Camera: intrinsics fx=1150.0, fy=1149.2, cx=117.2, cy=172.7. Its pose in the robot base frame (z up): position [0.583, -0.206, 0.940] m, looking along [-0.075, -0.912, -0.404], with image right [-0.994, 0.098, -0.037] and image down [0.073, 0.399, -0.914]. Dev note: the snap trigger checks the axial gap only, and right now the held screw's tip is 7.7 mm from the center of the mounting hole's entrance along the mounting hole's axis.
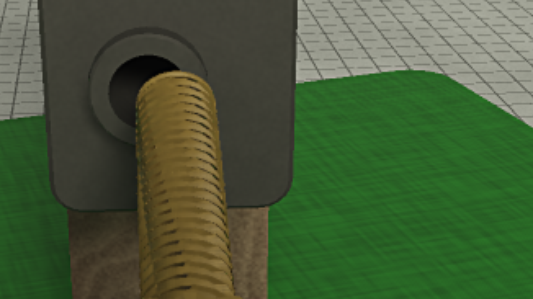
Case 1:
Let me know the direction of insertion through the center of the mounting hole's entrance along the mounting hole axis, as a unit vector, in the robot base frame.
[-0.11, -0.99, 0.00]
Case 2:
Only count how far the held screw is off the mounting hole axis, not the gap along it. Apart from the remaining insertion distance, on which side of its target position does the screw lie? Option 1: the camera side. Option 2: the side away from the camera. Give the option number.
1
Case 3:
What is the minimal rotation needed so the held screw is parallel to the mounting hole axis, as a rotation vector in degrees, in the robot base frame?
[18, -2, 0]
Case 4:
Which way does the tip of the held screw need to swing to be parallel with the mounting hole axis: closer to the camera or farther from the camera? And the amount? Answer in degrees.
18 degrees farther
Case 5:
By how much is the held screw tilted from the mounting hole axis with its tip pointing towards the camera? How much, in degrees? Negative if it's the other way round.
+18
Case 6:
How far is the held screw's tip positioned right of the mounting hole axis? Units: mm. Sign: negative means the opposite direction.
+3.4
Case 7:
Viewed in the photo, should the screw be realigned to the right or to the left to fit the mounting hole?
Left
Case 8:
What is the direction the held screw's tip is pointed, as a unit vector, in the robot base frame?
[-0.10, -0.94, 0.32]
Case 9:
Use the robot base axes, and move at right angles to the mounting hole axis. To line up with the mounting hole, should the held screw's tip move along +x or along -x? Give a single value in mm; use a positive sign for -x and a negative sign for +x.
-3.3
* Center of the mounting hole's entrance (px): (148, 92)
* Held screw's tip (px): (175, 100)
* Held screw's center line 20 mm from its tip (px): (182, 213)
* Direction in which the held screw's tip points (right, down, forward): [0.00, -0.67, 0.74]
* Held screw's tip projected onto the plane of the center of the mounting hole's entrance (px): (173, 80)
